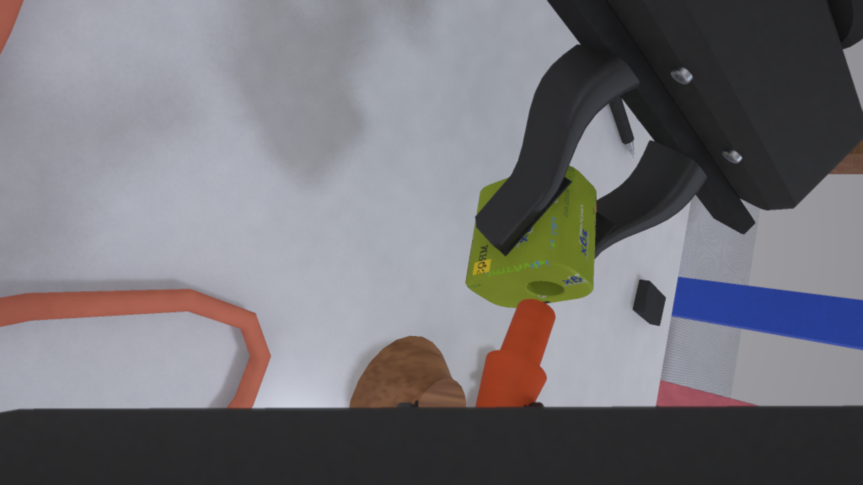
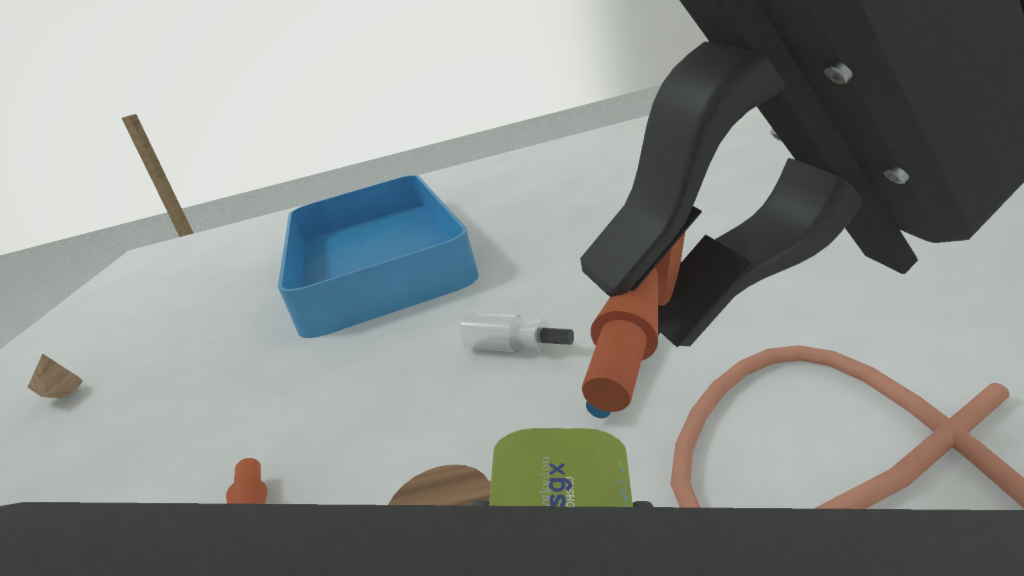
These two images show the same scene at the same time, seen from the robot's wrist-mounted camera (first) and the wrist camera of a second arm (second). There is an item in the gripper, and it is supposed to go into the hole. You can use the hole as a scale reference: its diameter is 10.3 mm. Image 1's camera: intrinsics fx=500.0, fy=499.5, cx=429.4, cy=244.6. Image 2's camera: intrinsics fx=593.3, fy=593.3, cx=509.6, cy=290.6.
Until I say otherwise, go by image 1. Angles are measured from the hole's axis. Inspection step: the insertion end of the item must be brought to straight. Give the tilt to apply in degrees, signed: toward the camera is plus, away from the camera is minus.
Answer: 12.7°

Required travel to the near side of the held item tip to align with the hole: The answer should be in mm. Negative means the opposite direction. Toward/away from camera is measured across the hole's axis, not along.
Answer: -13.0

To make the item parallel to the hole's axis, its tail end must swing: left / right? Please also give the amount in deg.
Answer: 11.9 degrees right
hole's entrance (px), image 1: [544, 289]
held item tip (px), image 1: [536, 310]
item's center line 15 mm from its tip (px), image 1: [518, 361]
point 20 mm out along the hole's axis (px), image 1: [538, 359]
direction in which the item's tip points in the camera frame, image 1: [0.41, -0.71, 0.58]
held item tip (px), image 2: [605, 395]
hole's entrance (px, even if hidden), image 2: [546, 467]
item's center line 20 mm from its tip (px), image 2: [626, 327]
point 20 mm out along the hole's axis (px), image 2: [546, 383]
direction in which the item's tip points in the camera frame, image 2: [-0.34, 0.60, -0.72]
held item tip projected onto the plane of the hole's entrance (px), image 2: [610, 448]
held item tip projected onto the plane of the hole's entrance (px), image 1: [540, 268]
